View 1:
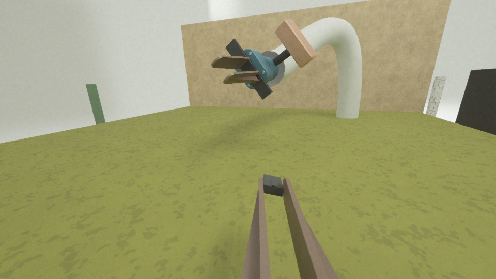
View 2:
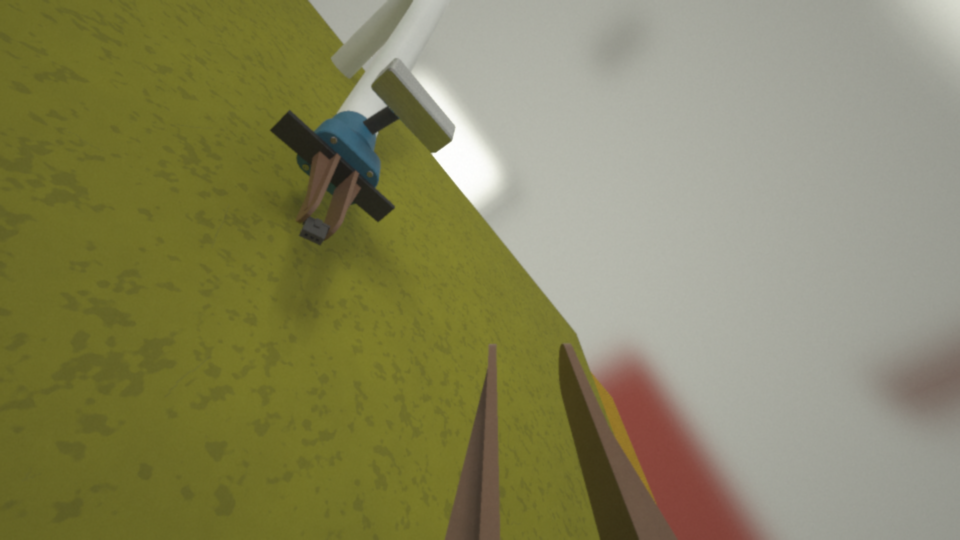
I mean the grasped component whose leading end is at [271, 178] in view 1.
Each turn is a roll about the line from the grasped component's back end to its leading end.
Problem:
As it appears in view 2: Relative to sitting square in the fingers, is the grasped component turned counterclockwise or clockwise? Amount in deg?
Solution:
14° counterclockwise
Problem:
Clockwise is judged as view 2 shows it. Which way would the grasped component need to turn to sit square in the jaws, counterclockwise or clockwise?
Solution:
Clockwise
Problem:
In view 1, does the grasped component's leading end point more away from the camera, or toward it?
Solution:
Away
